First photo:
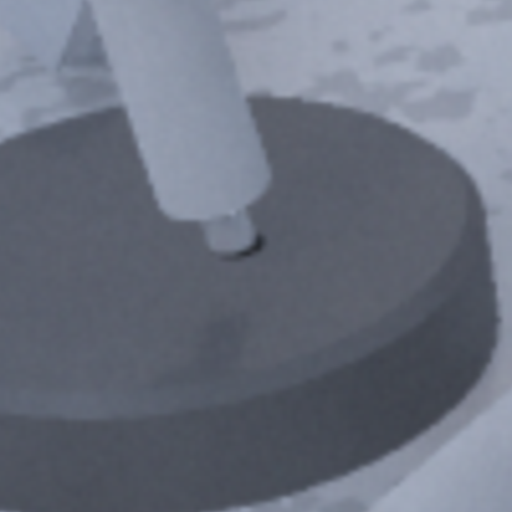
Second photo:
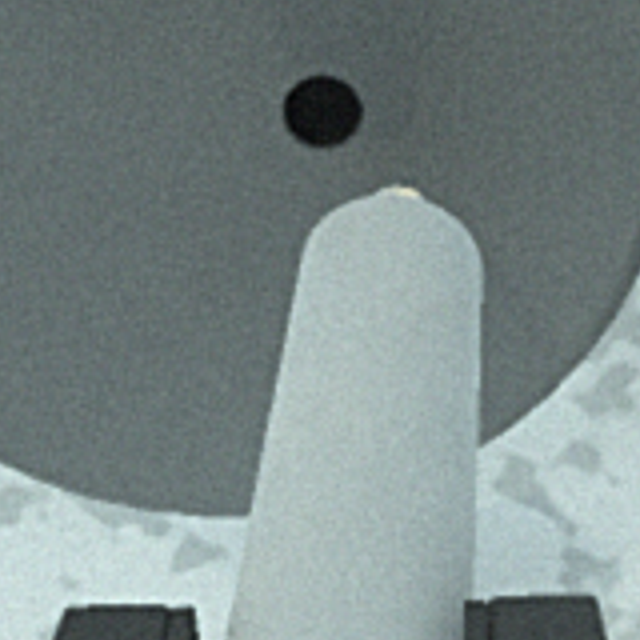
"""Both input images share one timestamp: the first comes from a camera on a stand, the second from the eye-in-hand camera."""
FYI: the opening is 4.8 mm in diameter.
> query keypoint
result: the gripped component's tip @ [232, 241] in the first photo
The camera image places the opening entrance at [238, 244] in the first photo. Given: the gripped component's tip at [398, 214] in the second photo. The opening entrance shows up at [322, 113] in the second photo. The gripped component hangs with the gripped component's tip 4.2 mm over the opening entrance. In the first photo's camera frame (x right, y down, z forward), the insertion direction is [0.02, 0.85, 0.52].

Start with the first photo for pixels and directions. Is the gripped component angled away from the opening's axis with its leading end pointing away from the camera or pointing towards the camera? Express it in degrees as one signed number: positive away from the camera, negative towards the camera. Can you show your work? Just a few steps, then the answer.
If it were straight, the gripped component would be seen about 61° from end-on
It's seen about 59° from end-on
Its tail end leans 61 - 59 = 2° towards the camera, so its leading end points away from the camera
Final answer: 2
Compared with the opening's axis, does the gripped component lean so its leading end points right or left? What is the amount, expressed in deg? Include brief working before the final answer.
Leading end at [232, 241]
20 mm back along its center line: [172, 61]
If it were straight, that would be at [200, 51]
The difference has a component of 29.2 px left
At about 11.36 px/mm, that's 29.2 / 11.36 = 2.6 mm
Its tail end leans asin(2.6 / 20) = 7° that way, so its leading end points right
Final answer: right, 7°
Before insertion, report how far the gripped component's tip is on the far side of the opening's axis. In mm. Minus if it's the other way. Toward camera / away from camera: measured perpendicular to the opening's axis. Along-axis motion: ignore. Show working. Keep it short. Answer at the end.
The first photo: leading end at [232, 241], opening at [238, 244]
The second photo: leading end at [398, 214], opening at [322, 113]
Let g be the gap along the axis, d the offset away from the first photo's camera, and s the offset to the right in the first photo
s ≈ -0.5 mm
In the first photo it looks 0.3 mm out along the axis: 0.87 g + 0.48 d = 0.3
In the second photo it looks 5.3 mm across the axis (right is positive): -0.82 d + 0.57 s = 5.3
Solving: g = 4.1 mm, d = -6.8 mm
Final answer: -6.8
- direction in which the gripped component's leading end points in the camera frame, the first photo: [0.13, 0.80, 0.58]
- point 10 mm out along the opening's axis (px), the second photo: [314, 180]
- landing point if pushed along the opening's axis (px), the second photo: [398, 185]
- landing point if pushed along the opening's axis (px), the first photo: [239, 280]
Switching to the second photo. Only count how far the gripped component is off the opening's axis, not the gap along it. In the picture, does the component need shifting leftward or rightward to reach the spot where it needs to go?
It needs shifting leftward.
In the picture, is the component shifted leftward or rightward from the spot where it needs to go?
It's shifted rightward.
